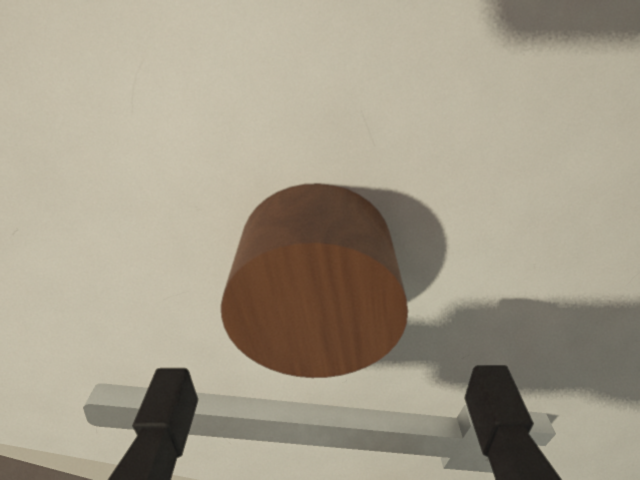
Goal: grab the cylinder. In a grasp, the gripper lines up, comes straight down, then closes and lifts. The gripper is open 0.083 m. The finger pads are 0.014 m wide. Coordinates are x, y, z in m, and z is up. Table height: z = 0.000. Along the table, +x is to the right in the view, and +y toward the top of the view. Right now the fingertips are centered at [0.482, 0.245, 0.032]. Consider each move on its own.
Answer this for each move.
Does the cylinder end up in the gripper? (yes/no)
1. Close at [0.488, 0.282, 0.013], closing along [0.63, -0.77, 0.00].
yes
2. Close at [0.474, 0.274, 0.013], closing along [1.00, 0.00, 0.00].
yes
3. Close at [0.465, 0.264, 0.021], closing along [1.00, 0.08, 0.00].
yes
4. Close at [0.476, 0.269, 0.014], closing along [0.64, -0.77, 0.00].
yes
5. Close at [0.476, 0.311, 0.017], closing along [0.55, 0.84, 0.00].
no
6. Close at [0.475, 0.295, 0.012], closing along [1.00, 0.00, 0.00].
no
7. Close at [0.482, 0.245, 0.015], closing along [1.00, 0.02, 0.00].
no
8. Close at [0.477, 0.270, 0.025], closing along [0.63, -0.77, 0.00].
yes
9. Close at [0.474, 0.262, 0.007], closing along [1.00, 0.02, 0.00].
yes
